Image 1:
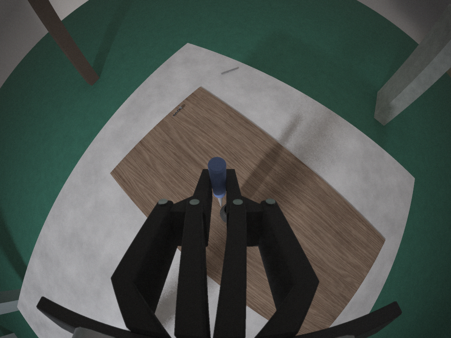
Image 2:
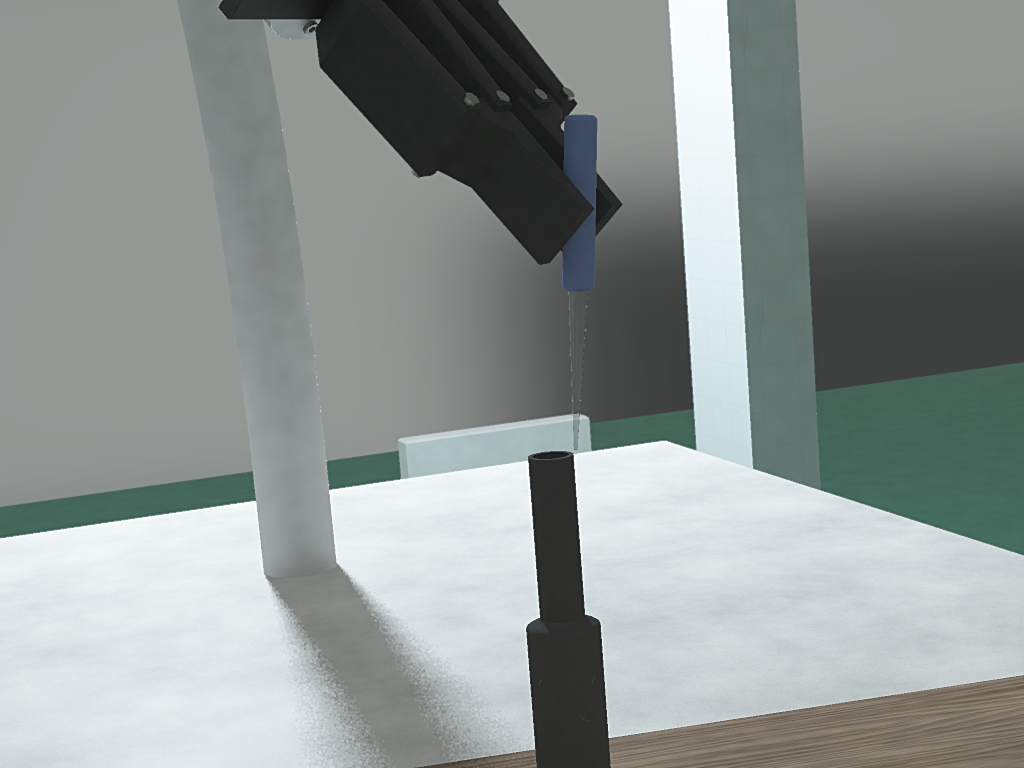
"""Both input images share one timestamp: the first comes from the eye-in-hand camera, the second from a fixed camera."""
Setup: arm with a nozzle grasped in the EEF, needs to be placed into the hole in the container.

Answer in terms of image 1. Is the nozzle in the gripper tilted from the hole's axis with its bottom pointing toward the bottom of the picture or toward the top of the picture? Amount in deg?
6 degrees down
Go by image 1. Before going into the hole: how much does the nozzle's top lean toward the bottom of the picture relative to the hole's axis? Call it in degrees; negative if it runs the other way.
-6
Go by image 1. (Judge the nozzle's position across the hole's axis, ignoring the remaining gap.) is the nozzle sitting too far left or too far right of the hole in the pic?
too far left
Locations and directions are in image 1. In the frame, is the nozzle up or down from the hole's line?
It's up from the line in the frame.
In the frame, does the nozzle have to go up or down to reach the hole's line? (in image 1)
It has to go down in the frame.
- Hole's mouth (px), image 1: (229, 209)
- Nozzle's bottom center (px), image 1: (221, 205)
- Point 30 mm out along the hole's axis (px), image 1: (230, 205)
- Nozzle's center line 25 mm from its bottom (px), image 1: (220, 199)
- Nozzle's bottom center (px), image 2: (575, 449)
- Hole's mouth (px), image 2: (550, 455)
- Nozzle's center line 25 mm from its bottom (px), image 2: (576, 368)
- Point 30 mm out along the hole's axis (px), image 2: (543, 356)
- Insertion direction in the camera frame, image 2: [0.08, 0.99, 0.15]
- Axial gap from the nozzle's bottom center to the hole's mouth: 0.2 mm
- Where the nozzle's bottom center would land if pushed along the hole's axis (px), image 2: (575, 450)
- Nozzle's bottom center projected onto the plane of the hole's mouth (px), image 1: (221, 206)
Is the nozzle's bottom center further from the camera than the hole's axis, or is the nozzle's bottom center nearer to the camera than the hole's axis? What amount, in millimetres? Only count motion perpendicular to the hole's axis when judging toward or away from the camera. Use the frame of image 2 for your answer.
5.2 mm further
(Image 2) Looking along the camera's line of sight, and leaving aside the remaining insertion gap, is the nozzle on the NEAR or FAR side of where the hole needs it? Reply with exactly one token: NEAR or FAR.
FAR
